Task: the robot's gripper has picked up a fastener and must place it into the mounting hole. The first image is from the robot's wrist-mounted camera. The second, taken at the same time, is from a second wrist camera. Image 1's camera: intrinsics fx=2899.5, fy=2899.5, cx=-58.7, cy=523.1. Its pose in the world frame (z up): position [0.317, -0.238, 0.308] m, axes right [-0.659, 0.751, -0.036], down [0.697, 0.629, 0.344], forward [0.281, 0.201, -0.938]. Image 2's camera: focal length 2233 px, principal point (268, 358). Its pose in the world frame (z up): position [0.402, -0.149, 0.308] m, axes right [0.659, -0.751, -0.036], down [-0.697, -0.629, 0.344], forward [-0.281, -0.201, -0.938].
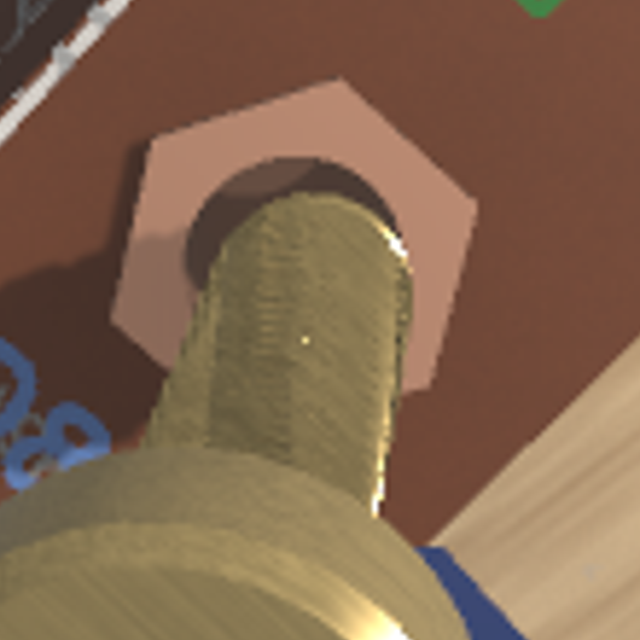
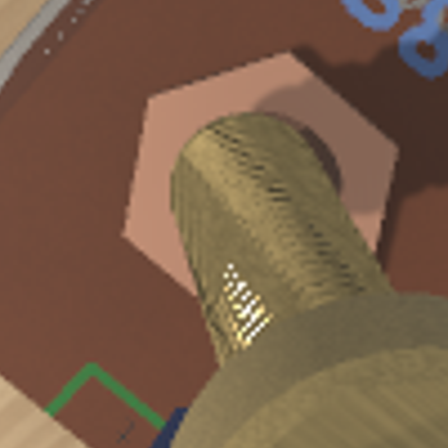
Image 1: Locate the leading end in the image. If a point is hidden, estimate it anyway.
(313, 289)

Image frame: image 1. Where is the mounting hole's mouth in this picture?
(293, 264)

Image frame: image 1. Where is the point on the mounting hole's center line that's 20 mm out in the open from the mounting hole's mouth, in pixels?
(314, 336)

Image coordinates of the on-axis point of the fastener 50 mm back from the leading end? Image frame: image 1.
(251, 506)

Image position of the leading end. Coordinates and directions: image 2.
(244, 185)

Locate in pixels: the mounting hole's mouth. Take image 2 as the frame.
(259, 192)

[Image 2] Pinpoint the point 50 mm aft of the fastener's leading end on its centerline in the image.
(314, 346)

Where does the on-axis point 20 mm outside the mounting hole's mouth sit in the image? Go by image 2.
(251, 250)

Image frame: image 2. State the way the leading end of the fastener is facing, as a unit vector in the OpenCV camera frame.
[-0.12, -0.33, 0.93]

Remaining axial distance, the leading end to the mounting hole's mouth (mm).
2.2 mm

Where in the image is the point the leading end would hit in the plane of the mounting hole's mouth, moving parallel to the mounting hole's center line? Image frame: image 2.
(245, 179)

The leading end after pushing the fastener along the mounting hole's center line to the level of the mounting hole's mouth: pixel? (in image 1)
(311, 281)

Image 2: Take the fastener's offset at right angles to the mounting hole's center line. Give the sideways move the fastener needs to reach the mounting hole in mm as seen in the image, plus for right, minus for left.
+1.7 mm

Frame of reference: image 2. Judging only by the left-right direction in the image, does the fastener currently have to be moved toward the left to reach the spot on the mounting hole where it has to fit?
No

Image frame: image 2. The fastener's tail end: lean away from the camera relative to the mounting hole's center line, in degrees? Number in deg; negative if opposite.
-1.9

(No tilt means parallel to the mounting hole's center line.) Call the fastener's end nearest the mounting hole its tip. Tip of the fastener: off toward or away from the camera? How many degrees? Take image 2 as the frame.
Away, 1.9°

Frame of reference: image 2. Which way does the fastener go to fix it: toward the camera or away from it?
Away from the camera, 1.2 mm.
